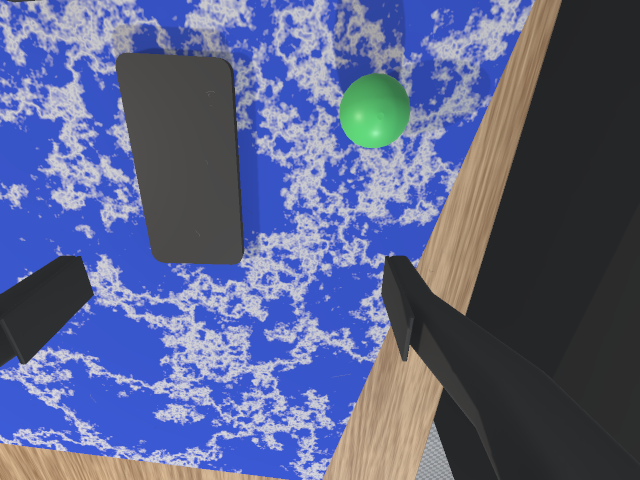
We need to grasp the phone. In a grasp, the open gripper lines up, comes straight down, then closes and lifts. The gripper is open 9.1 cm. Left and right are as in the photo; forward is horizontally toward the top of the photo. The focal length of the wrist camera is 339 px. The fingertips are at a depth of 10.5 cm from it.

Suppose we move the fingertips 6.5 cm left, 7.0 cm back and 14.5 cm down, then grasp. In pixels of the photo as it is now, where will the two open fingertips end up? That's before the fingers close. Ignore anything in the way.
(141, 253) and (258, 253)

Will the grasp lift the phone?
Yes
